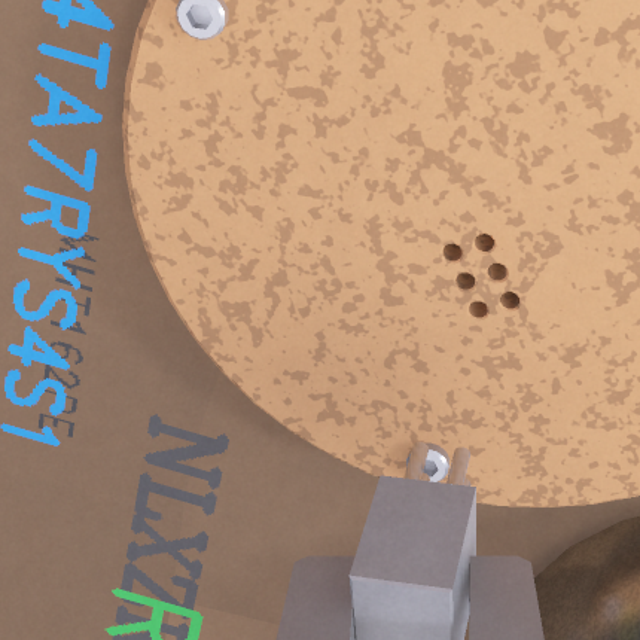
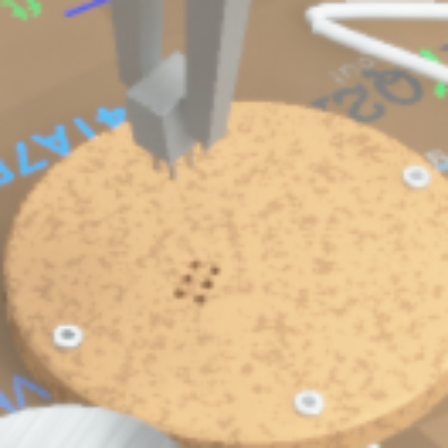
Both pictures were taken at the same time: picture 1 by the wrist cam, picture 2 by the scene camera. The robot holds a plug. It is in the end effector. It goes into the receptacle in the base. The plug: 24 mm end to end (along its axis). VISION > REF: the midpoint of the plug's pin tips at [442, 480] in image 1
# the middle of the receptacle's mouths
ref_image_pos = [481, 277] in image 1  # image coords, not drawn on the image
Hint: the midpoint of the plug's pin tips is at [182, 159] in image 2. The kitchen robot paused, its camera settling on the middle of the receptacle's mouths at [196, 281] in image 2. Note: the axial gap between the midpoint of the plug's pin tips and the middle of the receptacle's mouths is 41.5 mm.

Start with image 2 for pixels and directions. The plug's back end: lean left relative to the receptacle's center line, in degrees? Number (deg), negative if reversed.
7
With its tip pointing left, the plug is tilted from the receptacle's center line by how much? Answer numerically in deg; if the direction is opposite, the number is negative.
-7
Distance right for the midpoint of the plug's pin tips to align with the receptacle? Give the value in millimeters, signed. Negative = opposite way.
3
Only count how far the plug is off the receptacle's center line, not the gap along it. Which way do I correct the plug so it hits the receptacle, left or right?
right
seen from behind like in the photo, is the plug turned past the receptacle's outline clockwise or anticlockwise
clockwise
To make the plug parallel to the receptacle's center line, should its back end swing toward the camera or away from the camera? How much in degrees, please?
Away, 4°
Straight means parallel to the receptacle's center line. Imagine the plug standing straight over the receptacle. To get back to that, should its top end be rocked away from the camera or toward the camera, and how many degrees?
Away from the camera, 4 degrees.
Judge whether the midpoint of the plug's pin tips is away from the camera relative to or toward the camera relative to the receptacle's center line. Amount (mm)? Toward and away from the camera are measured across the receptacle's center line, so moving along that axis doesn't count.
Toward, 4 mm
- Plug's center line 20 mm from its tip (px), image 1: [409, 607]
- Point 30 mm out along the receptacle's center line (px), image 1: [453, 392]
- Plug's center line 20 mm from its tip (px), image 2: [171, 94]
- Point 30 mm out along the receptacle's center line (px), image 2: [197, 185]
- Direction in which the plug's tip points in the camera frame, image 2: [0.09, 0.60, 0.79]
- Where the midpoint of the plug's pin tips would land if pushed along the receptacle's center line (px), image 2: [181, 293]
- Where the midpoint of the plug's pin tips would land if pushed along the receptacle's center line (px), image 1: [482, 308]
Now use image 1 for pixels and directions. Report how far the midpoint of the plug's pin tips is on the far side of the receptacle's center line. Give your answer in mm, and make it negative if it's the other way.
5
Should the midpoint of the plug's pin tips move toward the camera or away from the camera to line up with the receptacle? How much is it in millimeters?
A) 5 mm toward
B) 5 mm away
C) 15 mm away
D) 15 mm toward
A
